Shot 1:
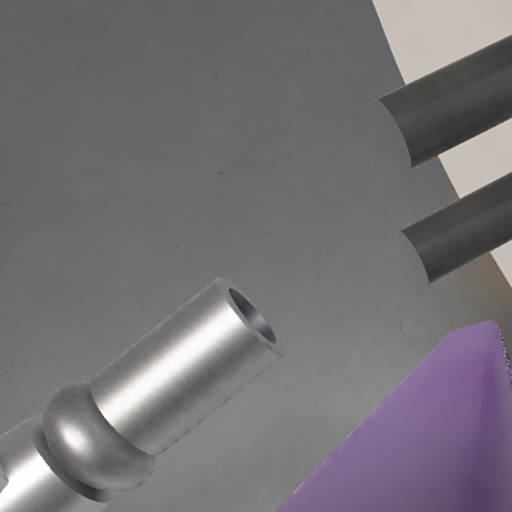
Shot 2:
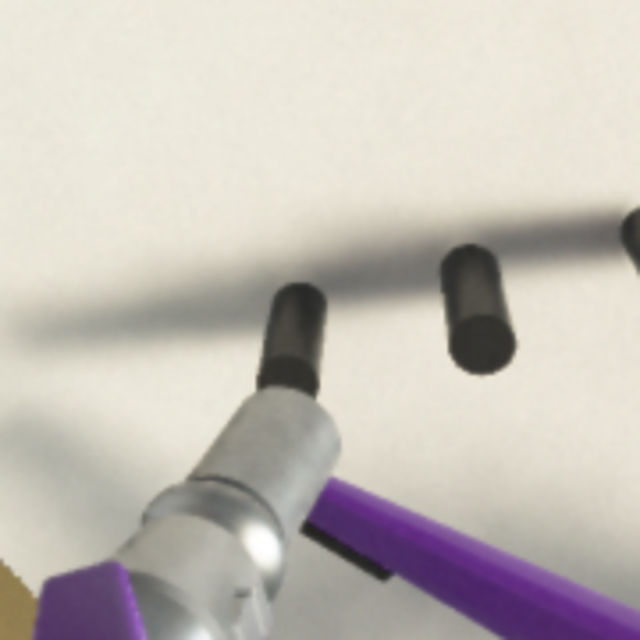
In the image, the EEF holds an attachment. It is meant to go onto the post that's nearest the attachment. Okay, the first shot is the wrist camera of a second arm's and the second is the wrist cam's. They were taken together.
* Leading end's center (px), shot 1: [253, 315]
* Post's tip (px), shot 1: [412, 258]
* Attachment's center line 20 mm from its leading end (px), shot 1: [145, 401]
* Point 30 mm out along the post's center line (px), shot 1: [234, 353]
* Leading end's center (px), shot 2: [287, 435]
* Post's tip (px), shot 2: [287, 384]
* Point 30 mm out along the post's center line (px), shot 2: [273, 472]
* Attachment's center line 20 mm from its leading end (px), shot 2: [235, 515]
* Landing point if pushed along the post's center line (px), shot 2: [298, 364]
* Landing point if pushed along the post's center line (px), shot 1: [402, 237]
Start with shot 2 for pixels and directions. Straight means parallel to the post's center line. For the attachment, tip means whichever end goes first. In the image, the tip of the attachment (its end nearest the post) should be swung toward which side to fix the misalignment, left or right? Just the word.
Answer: left
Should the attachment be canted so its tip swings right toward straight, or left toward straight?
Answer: Left
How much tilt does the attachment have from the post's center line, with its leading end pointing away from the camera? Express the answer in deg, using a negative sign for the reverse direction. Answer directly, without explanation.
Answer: -8
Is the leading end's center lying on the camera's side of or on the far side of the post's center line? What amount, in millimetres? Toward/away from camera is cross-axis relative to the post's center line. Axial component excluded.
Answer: 3.4 mm to the camera's side
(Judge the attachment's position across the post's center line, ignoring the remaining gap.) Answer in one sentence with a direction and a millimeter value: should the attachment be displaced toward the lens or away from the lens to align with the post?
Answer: It should be displaced 3.4 mm away from the lens.
